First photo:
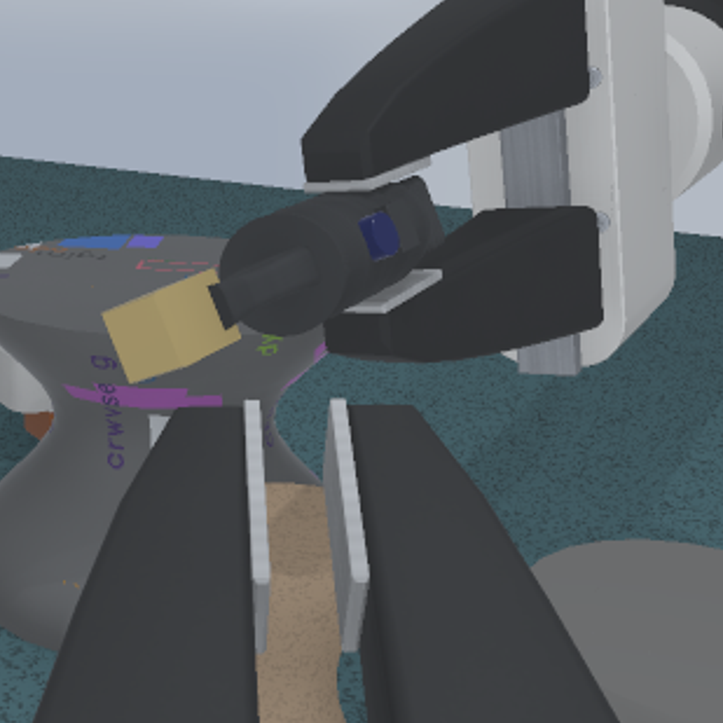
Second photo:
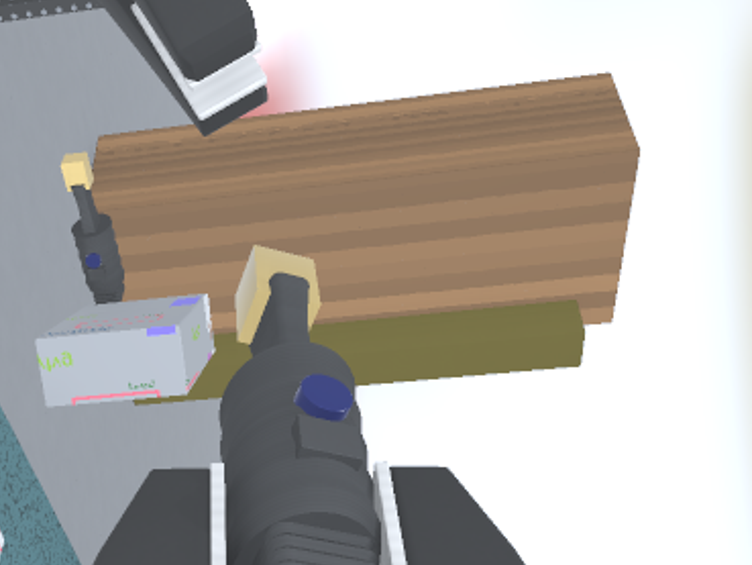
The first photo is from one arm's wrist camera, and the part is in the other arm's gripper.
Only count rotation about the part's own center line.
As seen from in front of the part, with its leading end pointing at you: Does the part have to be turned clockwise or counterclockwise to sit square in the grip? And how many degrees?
Clockwise, 17 deg

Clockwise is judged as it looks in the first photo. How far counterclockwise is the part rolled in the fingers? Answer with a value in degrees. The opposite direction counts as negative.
17

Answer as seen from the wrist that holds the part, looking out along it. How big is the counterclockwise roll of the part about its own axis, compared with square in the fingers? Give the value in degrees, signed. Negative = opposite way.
-17

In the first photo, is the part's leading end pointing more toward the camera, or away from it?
Toward
